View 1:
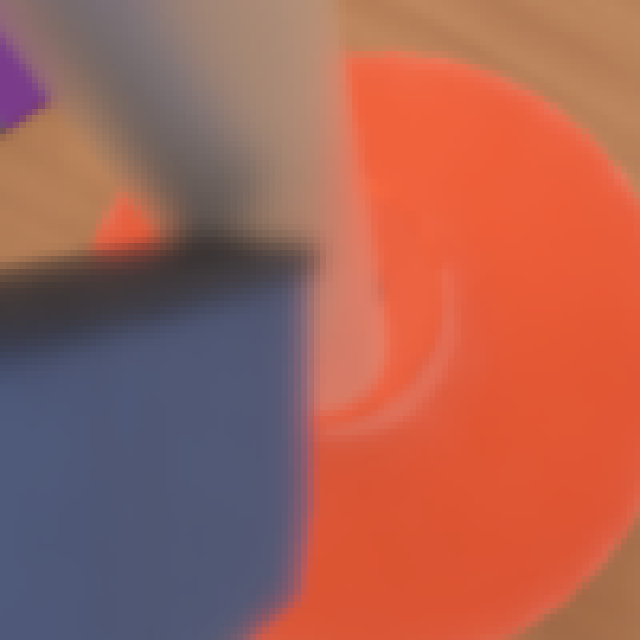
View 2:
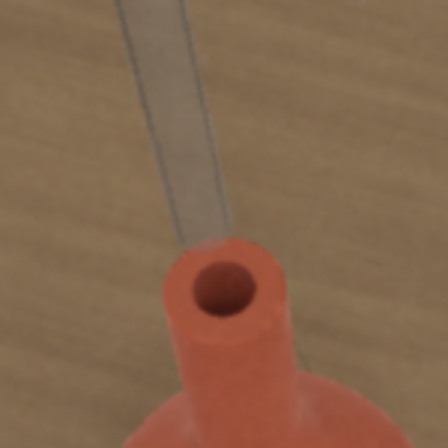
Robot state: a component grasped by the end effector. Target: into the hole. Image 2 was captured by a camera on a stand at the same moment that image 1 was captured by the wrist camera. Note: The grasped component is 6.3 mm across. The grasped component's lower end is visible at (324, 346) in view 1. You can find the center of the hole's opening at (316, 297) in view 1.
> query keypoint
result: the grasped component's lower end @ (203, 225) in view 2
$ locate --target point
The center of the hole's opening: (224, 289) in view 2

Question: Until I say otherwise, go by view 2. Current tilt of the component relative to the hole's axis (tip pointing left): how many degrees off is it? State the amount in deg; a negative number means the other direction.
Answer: -1
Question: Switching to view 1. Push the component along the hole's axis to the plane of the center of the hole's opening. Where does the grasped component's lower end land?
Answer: (334, 354)
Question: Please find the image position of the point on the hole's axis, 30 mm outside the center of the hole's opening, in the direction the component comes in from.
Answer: (266, 251)
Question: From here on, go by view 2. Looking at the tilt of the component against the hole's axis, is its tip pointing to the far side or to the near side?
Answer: Far side
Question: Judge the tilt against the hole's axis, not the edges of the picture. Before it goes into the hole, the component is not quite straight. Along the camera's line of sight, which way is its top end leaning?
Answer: Toward the camera
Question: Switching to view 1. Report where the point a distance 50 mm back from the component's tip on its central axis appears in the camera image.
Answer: (260, 197)
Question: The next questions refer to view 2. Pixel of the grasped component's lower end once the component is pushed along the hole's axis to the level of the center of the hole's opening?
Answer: (210, 267)
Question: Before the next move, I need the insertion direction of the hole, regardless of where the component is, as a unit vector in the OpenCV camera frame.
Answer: [0.05, 0.54, 0.84]
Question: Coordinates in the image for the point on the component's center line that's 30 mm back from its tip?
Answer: (165, 70)
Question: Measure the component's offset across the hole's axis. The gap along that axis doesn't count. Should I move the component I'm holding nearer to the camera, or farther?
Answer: I should move it nearer.
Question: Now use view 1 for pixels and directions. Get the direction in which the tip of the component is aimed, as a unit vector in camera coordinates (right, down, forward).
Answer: [-0.10, 0.27, 0.96]
